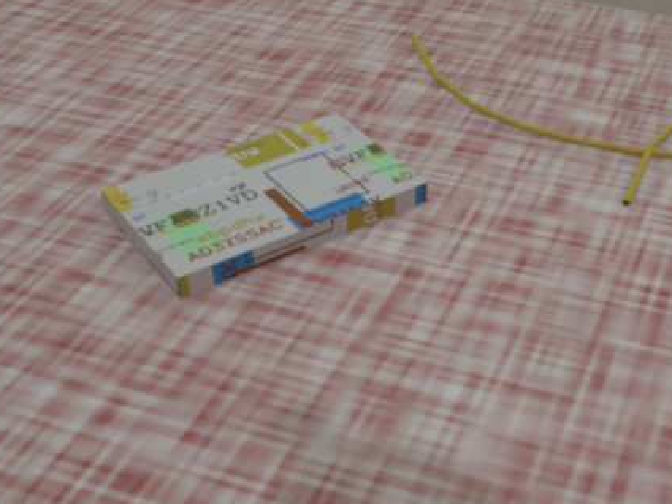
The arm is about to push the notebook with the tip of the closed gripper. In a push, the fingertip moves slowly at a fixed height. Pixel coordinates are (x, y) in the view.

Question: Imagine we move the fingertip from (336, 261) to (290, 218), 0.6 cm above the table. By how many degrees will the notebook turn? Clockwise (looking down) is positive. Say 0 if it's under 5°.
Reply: 0
